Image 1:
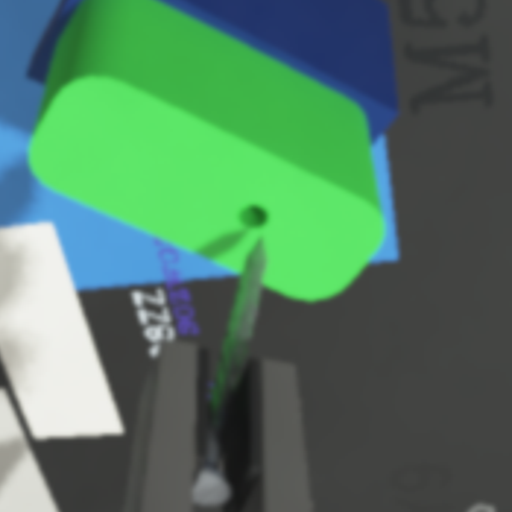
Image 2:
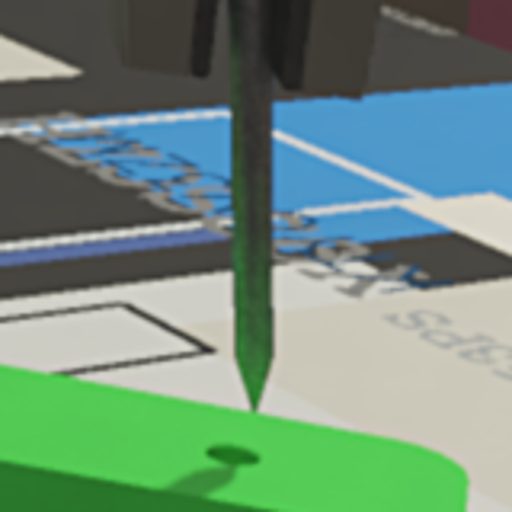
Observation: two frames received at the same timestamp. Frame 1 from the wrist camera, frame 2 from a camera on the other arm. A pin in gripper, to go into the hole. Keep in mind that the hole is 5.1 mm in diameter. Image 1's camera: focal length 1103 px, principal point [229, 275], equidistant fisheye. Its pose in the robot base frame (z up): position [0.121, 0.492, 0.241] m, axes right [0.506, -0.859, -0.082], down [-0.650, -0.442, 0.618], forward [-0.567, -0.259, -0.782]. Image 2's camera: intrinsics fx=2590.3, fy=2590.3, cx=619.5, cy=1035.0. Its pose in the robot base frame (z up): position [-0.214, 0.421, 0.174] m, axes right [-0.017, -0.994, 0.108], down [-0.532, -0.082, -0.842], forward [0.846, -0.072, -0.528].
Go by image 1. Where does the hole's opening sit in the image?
[253, 217]

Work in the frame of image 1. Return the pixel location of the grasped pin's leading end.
[261, 236]

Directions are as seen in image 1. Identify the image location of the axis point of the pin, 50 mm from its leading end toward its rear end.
[202, 481]

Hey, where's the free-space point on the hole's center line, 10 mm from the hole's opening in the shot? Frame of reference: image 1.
[254, 255]

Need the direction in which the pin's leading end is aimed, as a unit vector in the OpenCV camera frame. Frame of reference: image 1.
[0.18, -0.70, 0.69]

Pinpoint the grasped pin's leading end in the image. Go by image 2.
[254, 412]

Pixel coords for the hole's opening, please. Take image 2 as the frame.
[232, 454]

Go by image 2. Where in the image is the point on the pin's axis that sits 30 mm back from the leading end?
[251, 95]

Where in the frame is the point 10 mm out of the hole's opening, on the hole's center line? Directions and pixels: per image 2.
[245, 351]

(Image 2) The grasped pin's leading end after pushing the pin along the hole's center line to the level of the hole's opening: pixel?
[248, 456]

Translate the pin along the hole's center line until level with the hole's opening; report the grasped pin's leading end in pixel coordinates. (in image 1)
[261, 220]

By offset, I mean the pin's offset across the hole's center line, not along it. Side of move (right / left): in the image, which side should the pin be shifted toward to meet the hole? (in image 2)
Left

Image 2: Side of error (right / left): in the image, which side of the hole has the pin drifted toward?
Right

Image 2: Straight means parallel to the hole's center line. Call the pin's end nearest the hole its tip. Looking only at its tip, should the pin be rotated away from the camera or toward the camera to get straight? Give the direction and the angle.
Toward the camera, 9°

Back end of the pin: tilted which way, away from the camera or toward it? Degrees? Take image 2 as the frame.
Toward the camera, 9°

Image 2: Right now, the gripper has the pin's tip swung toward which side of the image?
Right

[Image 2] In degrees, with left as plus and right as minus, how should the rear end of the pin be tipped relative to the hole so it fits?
-7°

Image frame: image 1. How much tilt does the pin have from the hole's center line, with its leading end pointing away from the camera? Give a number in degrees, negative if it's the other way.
-4

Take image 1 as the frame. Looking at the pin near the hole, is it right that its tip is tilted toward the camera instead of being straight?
Yes
